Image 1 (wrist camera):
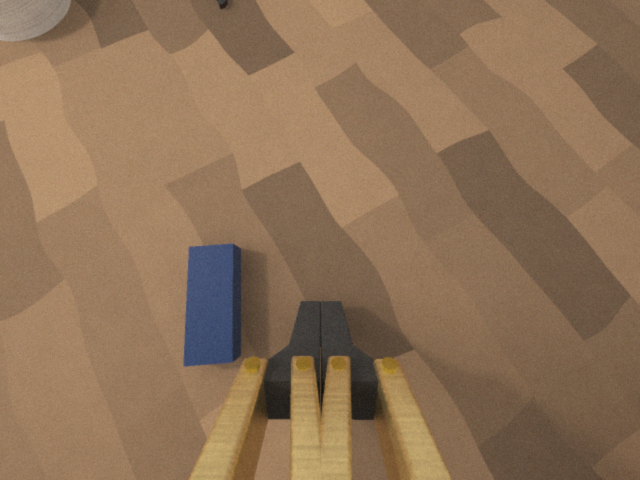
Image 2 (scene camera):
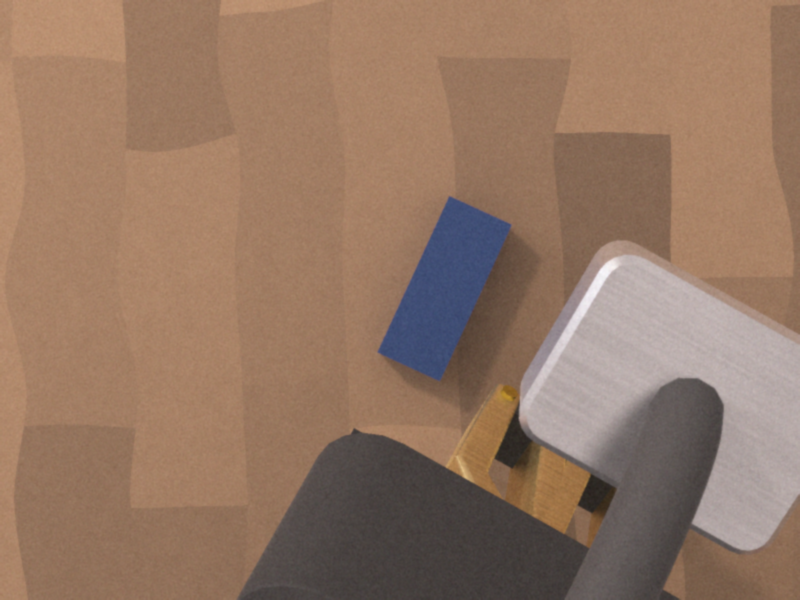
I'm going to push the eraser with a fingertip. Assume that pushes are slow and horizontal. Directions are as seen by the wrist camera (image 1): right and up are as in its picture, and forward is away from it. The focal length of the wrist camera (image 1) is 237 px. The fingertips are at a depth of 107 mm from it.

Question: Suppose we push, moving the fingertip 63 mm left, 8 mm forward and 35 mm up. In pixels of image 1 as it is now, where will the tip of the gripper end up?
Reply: (191, 239)

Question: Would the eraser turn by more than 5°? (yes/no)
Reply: yes
